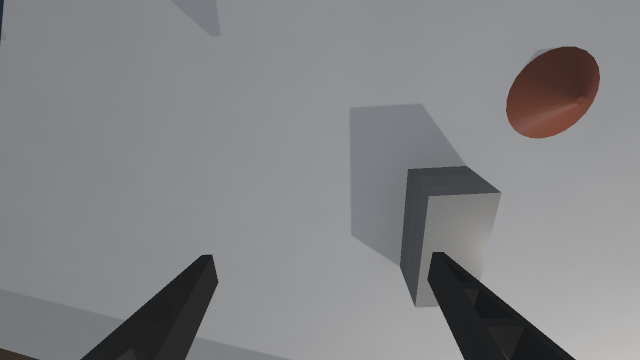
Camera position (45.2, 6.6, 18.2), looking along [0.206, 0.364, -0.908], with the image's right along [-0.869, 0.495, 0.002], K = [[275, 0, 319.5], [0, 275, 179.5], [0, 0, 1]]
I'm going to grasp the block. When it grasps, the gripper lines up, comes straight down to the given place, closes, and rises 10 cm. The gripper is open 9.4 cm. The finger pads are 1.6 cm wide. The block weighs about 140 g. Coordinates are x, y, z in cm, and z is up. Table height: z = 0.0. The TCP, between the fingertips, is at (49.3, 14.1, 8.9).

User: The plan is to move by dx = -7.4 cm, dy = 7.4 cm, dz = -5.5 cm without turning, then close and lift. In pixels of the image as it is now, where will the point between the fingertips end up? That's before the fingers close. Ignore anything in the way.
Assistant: (473, 240)

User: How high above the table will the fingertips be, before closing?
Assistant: 3.3 cm

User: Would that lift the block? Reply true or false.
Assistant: true

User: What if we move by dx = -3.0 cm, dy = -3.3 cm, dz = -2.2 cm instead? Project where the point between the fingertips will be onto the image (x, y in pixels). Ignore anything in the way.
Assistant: (344, 157)

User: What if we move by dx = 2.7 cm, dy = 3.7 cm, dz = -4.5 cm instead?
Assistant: (313, 273)
